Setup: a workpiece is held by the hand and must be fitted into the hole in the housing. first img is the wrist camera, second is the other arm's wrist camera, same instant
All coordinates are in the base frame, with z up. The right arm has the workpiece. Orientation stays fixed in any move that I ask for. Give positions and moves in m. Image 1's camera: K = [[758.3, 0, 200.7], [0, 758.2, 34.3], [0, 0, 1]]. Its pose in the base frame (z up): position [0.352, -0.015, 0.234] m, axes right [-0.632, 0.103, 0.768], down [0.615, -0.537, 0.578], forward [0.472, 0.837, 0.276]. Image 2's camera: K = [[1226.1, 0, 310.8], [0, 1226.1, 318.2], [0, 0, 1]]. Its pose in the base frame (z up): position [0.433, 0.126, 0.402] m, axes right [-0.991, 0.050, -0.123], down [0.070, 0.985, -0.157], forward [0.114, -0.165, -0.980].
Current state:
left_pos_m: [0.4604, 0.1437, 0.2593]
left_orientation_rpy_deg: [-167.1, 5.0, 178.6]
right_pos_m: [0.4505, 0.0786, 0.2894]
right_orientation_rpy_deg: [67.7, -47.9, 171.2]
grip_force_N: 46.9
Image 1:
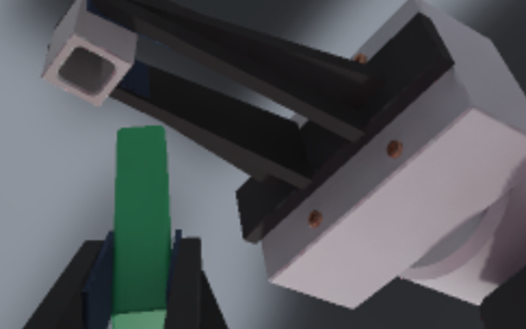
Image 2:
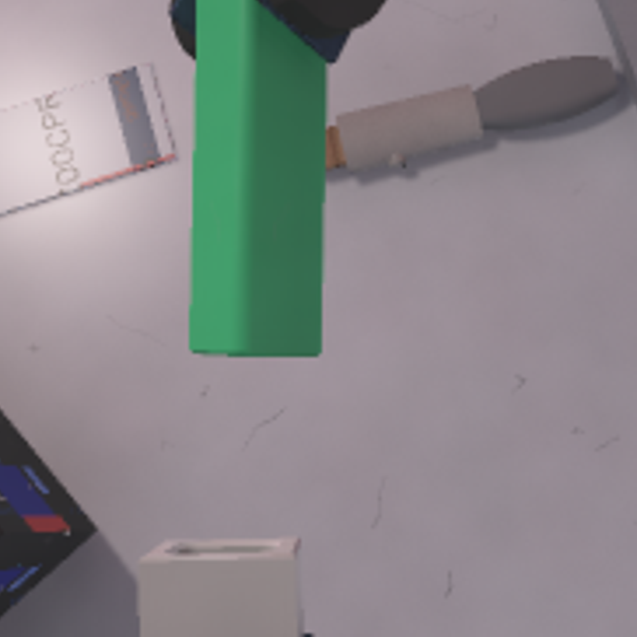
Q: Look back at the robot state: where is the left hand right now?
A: [0.4604, 0.1437, 0.2593]
